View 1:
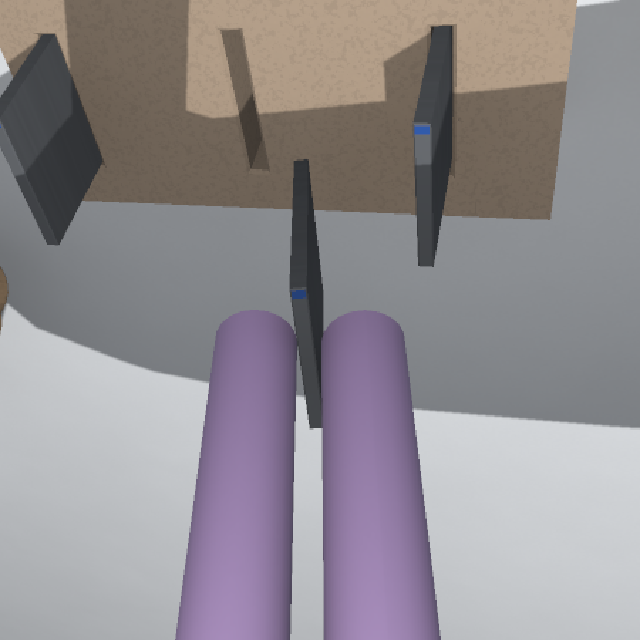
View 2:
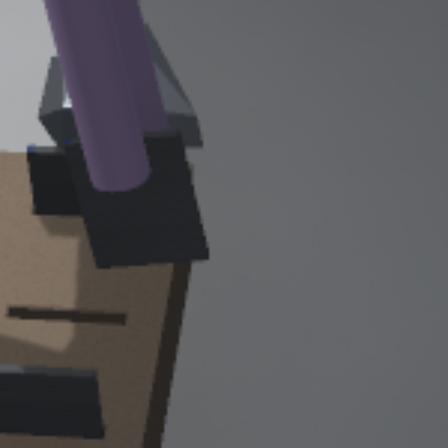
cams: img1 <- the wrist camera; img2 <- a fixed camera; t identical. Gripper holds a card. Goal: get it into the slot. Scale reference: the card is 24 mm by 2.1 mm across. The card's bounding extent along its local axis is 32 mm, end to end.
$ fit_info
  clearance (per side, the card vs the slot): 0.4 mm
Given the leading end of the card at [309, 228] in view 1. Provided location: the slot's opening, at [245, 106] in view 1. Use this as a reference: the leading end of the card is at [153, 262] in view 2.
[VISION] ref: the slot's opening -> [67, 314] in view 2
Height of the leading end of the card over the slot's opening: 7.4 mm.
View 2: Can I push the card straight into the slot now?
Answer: Not yet. Swing the card's back end 7.2° right and 14.9° closer to the camera, pivoting on its leading end. Shift the card 18.8 mm left and 5.0 mm closer to the camera. Then push it straight in.
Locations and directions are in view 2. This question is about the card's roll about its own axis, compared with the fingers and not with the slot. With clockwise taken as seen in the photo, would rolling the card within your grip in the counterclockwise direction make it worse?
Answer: Yes
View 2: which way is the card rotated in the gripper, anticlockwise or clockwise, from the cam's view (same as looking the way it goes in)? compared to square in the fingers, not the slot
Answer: anticlockwise
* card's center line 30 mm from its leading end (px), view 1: [308, 353]
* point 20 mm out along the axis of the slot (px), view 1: [208, 197]
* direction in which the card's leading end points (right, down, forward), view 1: [0.06, -0.65, 0.76]
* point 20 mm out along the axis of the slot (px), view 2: [59, 252]
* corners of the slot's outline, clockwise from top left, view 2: [9, 305], [127, 312], [125, 323], [7, 316]
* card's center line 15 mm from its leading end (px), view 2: [138, 204]
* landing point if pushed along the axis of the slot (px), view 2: [155, 284]
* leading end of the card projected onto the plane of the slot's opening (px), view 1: [318, 195]
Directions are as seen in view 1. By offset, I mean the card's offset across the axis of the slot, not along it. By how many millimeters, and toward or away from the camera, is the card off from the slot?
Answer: 12.1 mm away from the camera.
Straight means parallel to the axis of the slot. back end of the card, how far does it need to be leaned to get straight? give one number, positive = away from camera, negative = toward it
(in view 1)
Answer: +14.8°
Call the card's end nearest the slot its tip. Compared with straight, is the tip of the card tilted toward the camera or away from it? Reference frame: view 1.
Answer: The tip is tilted 14.8° away from the camera.
